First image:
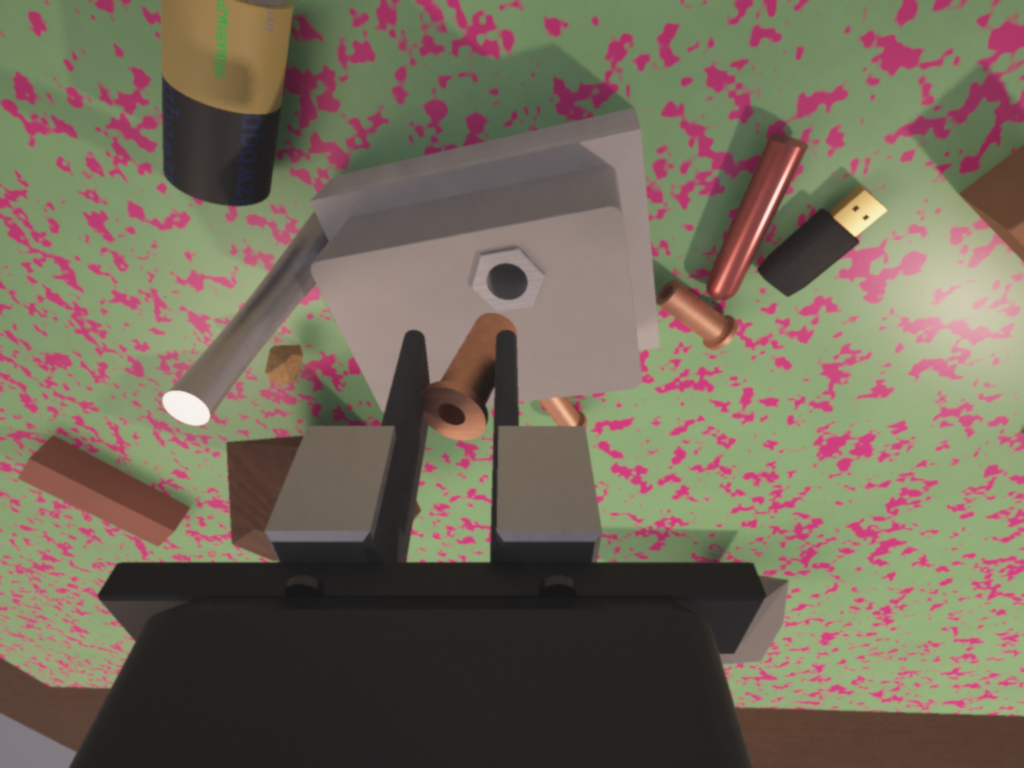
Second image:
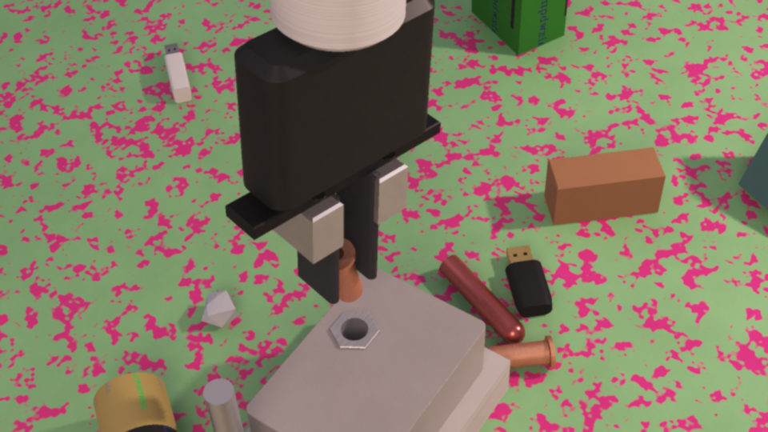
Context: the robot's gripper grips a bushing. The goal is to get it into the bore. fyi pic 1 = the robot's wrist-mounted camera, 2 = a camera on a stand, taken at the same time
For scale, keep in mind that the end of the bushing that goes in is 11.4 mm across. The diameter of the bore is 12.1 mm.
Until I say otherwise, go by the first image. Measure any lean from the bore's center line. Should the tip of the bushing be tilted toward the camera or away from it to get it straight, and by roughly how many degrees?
Away from the camera, 4°
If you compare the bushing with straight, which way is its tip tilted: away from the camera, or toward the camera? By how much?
Toward the camera, 4 degrees
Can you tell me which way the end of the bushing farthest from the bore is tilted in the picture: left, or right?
Left
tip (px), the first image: (495, 331)
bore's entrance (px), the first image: (507, 282)
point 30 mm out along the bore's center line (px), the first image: (494, 342)
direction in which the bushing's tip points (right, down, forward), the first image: [0.30, -0.64, 0.71]
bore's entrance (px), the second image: (354, 329)
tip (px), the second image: (349, 290)
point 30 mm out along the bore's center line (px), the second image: (350, 286)
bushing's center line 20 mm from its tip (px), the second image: (340, 266)
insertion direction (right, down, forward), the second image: [0.03, 0.66, 0.75]
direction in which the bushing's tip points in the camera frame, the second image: [0.15, 0.53, 0.84]
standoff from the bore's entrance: 27 mm
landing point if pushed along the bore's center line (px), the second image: (353, 327)
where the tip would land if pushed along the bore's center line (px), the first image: (507, 279)
